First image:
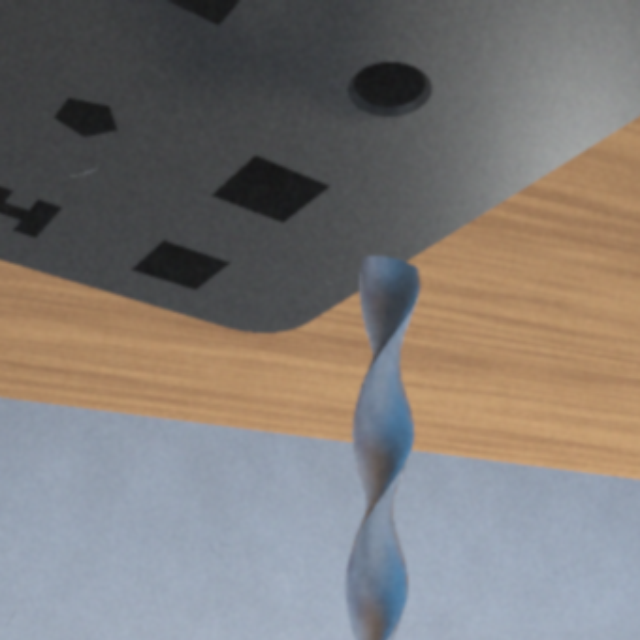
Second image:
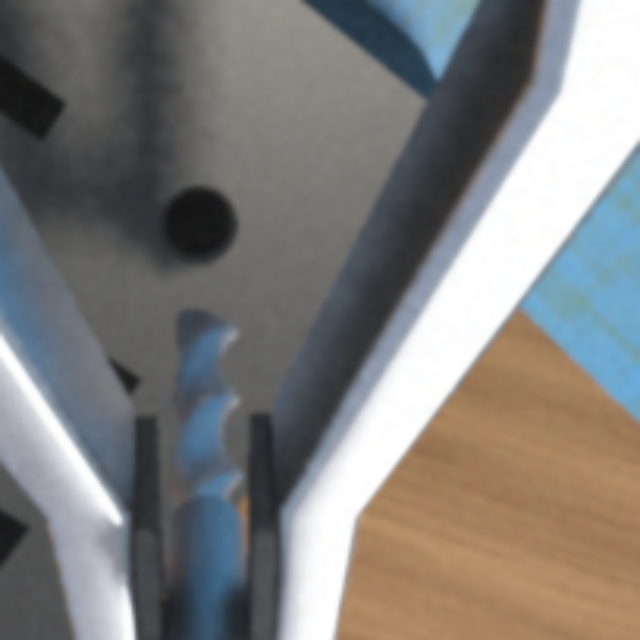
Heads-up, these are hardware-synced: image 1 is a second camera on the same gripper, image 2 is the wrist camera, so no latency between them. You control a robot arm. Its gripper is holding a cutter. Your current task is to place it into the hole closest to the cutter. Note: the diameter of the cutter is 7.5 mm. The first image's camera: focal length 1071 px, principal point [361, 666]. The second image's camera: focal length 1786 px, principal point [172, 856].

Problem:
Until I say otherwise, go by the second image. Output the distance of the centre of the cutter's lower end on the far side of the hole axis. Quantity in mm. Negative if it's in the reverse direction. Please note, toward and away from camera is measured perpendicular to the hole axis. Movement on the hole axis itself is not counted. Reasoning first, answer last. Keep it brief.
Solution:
The second image: leading end at [206, 325], hole at [198, 225]
The first image: leading end at [390, 265], hole at [389, 90]
Let g be the gap along the axis, d the offset away from the second image's camera, and s the offset to the right in the second image
s ≈ -0.3 mm
In the second image it looks 11.3 mm out along the axis: 0.33 g + 0.94 d = 11.3
In the first image it looks 18.8 mm out along the axis: 0.82 g + 0.57 d - 0.04 s = 18.8
Solving: g = 19.3 mm, d = 5.3 mm
Answer: 5.3

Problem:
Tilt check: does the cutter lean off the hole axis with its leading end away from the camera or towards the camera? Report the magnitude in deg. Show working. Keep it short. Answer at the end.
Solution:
Leading end at [206, 325]
50 mm back along its center line: [206, 523]
If it were straight, that would be at [228, 524]
The difference has a component of 3.8 px towards the camera
At about 9.16 px/mm, that's 3.8 / 9.16 = 0.4 mm
Its rear end leans asin(0.4 / 50) = 0° that way
Answer: 0 deg

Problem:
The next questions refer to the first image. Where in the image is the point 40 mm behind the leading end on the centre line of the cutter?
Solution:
[376, 586]

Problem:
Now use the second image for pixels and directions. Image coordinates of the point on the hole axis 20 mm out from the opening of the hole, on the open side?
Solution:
[204, 284]

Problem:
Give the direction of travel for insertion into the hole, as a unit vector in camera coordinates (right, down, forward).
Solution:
[-0.03, -0.62, 0.78]

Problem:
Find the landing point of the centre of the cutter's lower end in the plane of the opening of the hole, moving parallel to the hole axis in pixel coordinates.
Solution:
[200, 267]

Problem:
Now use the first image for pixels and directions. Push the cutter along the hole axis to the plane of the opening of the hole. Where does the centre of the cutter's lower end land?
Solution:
[390, 118]

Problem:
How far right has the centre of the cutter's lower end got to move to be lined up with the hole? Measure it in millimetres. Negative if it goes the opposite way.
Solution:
-0.1
